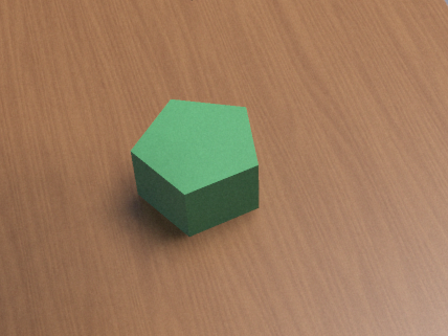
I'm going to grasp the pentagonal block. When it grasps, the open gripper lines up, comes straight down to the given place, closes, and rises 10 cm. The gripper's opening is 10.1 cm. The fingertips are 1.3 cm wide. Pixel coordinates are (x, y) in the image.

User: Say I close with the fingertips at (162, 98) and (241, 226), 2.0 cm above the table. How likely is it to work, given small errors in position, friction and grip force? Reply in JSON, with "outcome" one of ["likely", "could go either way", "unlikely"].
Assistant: {"outcome": "likely"}
